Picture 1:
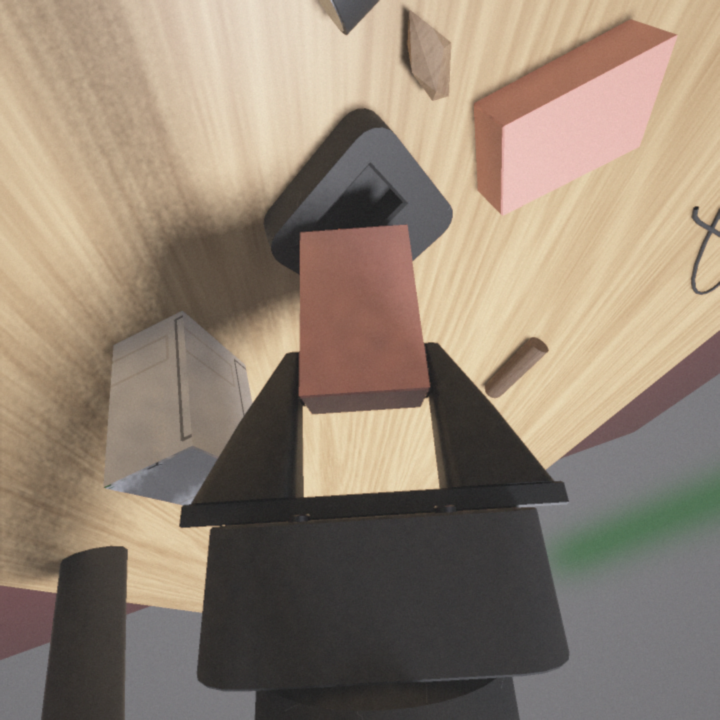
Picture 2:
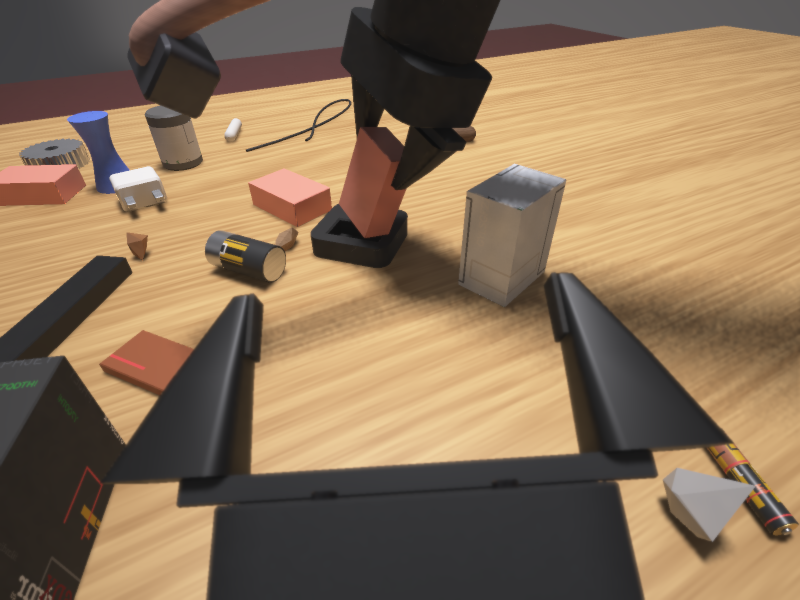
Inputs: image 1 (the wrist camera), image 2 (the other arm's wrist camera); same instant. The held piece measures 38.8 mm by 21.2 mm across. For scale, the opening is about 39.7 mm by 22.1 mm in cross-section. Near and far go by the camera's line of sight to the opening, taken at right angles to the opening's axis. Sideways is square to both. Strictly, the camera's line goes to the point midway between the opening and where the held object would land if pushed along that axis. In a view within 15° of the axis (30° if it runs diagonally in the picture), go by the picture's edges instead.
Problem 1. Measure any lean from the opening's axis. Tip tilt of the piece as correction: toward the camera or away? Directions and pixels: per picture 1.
As correction, the tip should be tilted 7° away from the camera.

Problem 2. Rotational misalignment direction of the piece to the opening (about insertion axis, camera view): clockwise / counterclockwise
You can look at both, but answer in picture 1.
clockwise

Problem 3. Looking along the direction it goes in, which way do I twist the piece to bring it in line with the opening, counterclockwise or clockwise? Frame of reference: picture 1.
Twist it 37° counterclockwise.

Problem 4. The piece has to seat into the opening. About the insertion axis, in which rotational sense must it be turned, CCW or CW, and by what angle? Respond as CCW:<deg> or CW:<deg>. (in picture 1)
CCW:37

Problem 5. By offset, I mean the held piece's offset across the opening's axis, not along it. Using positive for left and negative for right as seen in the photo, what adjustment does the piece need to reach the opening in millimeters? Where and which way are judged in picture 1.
-2.3 mm

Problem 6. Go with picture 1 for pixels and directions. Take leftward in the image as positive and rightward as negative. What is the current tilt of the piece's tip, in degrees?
-19°

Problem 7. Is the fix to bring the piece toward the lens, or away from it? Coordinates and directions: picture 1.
Toward the lens, 3.9 mm.
